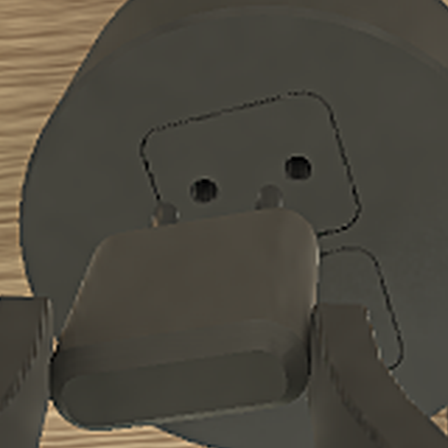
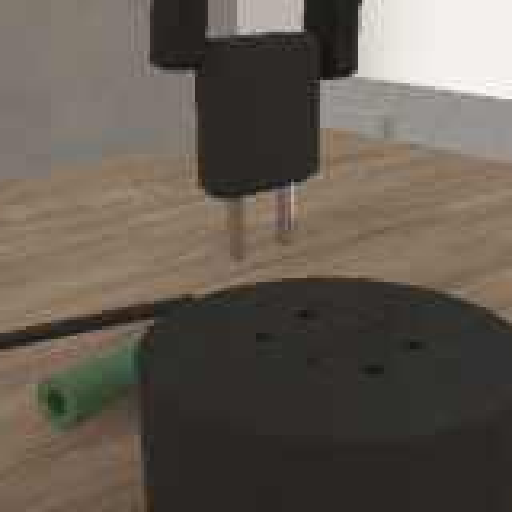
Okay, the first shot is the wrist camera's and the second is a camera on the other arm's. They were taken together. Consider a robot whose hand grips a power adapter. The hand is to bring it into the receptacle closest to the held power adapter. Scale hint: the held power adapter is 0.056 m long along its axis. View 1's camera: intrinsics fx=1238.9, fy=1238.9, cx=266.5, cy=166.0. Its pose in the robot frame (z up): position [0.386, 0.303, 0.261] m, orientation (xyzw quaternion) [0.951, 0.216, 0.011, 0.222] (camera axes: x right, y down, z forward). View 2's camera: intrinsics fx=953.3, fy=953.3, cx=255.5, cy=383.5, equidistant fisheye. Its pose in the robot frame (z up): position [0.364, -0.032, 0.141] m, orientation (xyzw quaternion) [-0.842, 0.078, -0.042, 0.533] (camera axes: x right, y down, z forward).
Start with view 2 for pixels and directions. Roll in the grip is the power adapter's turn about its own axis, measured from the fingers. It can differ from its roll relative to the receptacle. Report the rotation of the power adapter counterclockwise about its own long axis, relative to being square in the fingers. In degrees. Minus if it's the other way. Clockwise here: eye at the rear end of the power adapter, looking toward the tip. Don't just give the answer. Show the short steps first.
Across its tip, its midline runs from [255, 249] to [267, 252]
Square in the fingers, that would run from [257, 249] to [265, 253]
So it's rolled about 16° counterclockwise
=> 16
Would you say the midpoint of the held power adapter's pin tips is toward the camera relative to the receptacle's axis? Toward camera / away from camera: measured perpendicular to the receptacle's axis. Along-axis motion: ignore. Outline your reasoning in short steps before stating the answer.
View 2: tip at [261, 251], receptacle at [284, 325]
View 1: tip at [218, 203], receptacle at [250, 180]
Let g be the gap along the axis, d the offset away from view 2's camera, and s the offset to the right in view 2
s ≈ -6.1 mm
In view 2 it looks 19.3 mm out along the axis: 0.93 g + 0.37 d = 19.3
In view 1 it looks 5.2 mm out along the axis: 0.45 g - 0.81 d + 0.38 s = 5.2
Solving: g = 20.0 mm, d = 1.8 mm
=> No
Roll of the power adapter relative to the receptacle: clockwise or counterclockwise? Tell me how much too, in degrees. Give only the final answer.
4° clockwise
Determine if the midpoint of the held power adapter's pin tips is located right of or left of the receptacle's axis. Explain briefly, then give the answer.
Tip at [261, 251], receptacle at [284, 325]
Gap along the axis ≈ 20.1 mm
Pushed straight in, it lands at [262, 322]
Its miss has a component of 22.9 px left
Scale that way ≈ 3.74 px/mm
Offset = 22.9 / 3.74 = 6.1 mm
=> Left
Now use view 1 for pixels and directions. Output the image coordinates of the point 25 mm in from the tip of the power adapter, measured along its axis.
[201, 274]
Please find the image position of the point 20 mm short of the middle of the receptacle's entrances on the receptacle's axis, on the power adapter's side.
[241, 229]
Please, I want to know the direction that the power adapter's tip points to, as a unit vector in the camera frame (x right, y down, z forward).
[0.08, -0.43, 0.90]
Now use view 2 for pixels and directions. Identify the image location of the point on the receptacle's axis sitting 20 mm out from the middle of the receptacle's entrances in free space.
[284, 253]
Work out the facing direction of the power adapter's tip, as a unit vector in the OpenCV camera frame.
[0.01, 0.90, 0.43]
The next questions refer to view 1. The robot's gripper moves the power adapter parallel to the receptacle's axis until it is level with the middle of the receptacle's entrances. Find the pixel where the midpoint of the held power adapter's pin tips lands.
[230, 156]
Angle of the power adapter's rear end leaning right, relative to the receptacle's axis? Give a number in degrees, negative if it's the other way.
0
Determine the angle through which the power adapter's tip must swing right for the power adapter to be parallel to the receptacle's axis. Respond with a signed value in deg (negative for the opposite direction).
0
